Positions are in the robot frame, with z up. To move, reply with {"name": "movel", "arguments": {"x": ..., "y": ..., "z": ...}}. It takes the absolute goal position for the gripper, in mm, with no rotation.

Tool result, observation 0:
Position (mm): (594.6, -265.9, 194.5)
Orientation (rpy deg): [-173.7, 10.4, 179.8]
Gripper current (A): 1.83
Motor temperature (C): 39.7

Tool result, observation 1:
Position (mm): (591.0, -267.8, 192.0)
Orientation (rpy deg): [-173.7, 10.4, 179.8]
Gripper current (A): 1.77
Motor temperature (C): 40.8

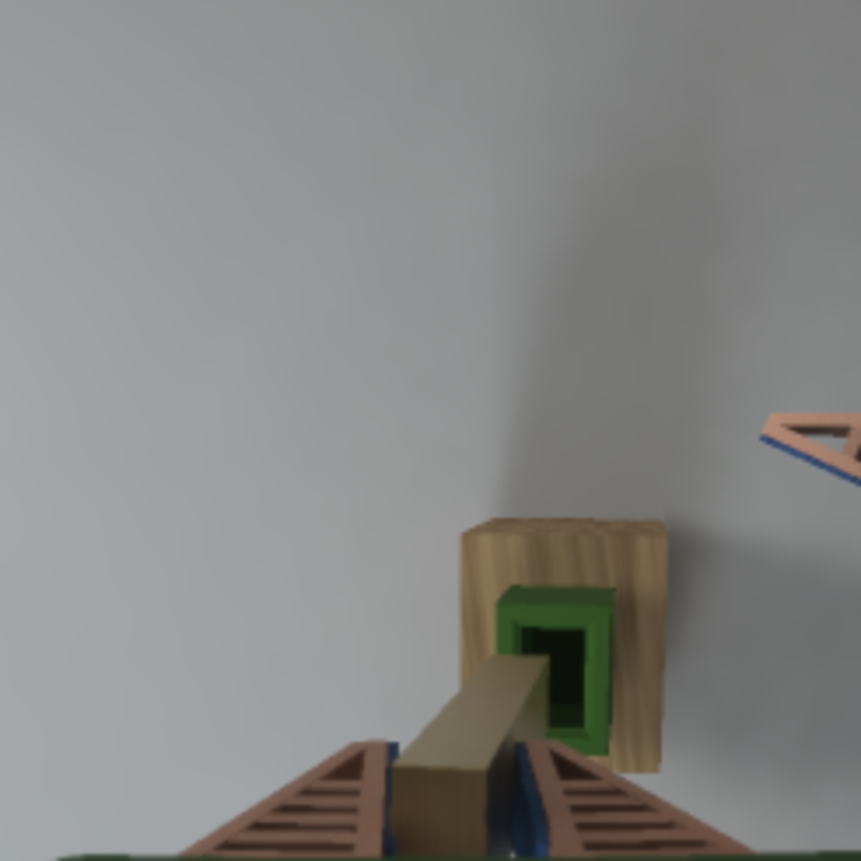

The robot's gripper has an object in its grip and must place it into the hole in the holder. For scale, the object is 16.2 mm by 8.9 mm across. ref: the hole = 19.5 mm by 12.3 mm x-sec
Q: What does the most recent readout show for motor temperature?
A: 40.8 C
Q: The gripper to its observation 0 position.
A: {"name": "movel", "arguments": {"x": 594.6, "y": -265.9, "z": 194.5}}
